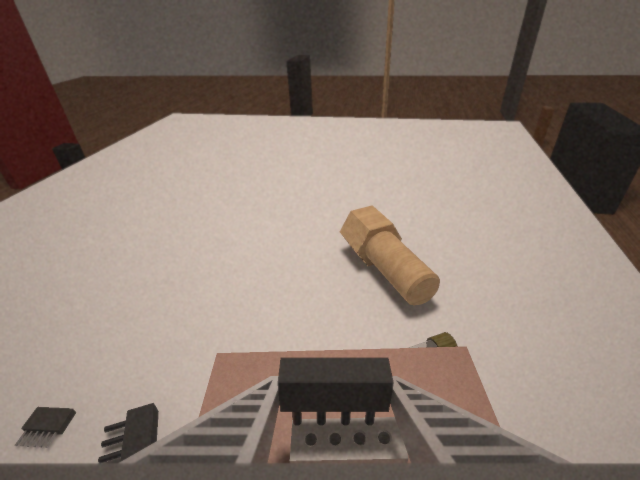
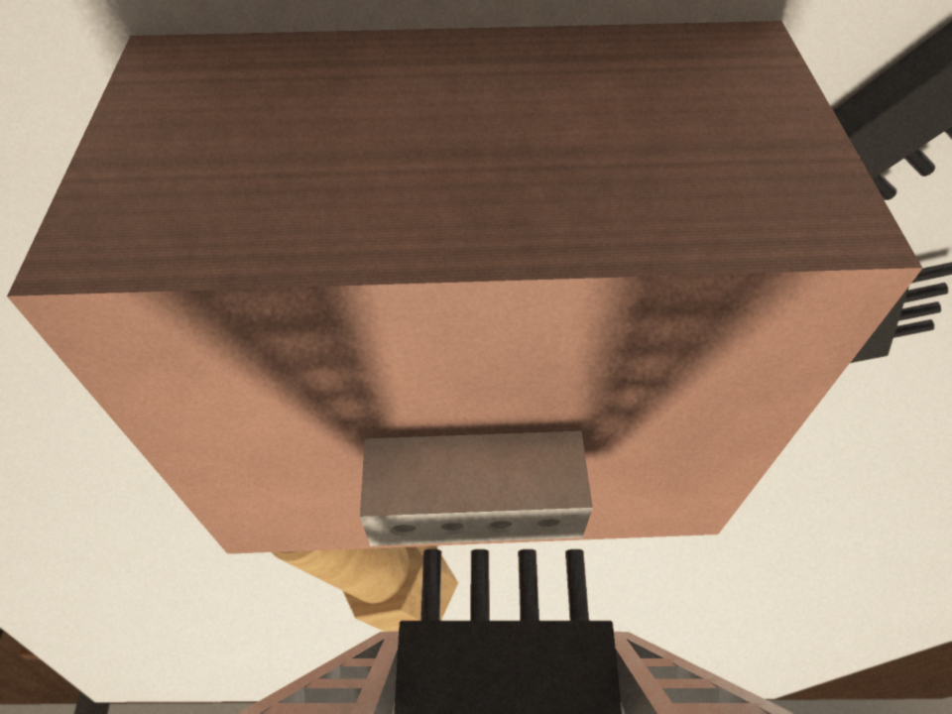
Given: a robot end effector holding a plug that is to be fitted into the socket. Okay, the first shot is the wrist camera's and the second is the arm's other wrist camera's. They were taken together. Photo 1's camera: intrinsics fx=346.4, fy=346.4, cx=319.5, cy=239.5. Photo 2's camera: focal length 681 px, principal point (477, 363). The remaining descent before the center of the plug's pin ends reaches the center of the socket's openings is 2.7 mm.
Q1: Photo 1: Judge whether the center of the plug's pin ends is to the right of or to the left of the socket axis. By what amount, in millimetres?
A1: Left, 4.6 mm
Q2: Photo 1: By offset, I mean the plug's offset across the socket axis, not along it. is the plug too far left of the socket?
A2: yes
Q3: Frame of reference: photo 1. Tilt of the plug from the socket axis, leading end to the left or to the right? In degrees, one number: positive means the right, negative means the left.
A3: -2.1
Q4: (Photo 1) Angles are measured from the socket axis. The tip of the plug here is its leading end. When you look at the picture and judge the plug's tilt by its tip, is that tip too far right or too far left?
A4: The tip is too far left.
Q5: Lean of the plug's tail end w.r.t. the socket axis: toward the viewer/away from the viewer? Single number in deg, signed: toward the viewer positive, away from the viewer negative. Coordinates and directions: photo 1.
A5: -4.5
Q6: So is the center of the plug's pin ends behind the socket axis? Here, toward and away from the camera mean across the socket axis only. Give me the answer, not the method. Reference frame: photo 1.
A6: Yes
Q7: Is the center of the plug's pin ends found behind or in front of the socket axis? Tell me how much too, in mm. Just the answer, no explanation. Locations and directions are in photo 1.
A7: Behind, 4.1 mm
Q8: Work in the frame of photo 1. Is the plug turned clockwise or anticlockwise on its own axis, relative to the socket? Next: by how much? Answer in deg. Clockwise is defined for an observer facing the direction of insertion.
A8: 0.0°
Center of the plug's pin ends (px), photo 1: (333, 421)
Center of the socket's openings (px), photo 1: (347, 437)
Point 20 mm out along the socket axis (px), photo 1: (347, 404)
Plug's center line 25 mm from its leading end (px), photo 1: (335, 371)
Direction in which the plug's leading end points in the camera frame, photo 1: [0.00, 0.86, 0.51]
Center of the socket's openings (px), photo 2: (476, 527)
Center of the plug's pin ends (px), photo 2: (503, 551)
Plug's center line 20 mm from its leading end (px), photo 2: (506, 680)
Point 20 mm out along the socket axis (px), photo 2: (482, 655)
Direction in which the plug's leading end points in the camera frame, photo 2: [0.00, -0.86, 0.51]
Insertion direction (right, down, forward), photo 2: [-0.04, -0.81, 0.58]
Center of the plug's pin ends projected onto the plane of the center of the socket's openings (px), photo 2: (502, 536)
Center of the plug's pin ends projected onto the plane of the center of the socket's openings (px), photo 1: (333, 425)
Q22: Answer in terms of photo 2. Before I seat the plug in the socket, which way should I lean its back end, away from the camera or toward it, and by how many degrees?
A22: Toward the camera, by 4.3 degrees.
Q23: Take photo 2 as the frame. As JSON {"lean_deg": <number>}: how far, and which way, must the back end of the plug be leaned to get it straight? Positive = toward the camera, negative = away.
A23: {"lean_deg": 4.3}
